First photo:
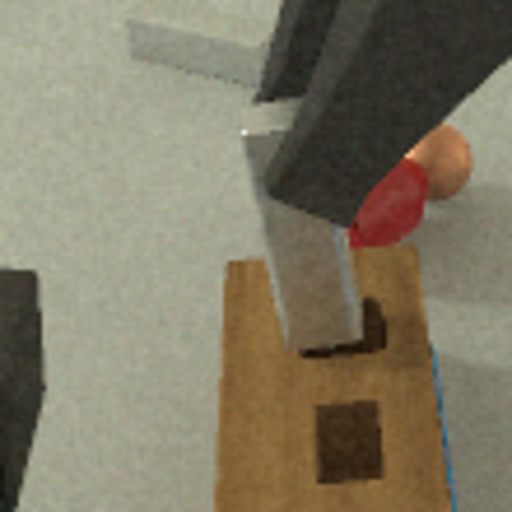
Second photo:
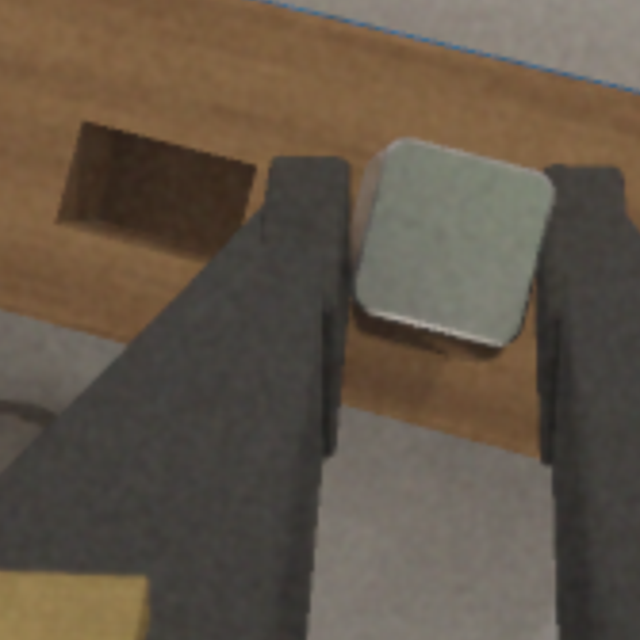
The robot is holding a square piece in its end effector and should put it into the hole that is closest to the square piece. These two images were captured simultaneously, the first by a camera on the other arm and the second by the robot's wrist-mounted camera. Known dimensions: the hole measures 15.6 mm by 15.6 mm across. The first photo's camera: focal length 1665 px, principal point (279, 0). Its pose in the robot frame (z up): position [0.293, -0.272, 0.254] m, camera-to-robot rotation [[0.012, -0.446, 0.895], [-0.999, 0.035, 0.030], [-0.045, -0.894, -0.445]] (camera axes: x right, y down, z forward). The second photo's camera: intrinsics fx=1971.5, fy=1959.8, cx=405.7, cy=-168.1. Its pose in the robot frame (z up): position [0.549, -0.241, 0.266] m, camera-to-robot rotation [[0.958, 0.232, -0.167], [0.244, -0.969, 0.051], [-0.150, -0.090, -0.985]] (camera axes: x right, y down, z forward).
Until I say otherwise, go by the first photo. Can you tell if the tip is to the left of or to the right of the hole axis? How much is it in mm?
3.0 mm left

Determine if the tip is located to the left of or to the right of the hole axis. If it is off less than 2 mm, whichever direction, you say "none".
Left

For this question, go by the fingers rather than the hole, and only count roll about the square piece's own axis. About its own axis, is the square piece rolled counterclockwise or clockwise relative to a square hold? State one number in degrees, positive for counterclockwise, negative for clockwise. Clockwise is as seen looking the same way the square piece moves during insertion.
-12

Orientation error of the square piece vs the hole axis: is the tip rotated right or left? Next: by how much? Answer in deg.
4° right

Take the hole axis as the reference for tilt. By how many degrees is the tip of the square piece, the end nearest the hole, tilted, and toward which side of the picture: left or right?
4° to the right

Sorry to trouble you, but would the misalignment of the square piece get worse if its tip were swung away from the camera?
No

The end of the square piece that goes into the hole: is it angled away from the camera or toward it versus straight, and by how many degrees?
Toward the camera, 10°

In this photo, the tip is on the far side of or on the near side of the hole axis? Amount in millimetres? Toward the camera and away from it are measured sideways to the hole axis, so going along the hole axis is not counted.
2.3 mm to the near side

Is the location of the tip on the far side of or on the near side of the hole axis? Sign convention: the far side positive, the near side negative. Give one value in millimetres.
-2.3
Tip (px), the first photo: (324, 329)
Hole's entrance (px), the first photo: (341, 326)
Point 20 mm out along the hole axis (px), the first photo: (329, 232)
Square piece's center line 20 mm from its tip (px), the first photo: (302, 225)
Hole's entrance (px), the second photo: (440, 270)
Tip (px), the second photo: (420, 235)
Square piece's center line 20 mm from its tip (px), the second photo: (435, 237)
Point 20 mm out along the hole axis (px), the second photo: (413, 283)
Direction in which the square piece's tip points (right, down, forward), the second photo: [-0.05, 0.19, 0.98]
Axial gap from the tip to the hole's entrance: 1.6 mm
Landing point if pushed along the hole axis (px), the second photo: (423, 234)
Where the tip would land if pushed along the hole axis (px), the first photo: (325, 336)

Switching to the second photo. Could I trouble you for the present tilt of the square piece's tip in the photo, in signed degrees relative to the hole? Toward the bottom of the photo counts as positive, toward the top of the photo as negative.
+2°
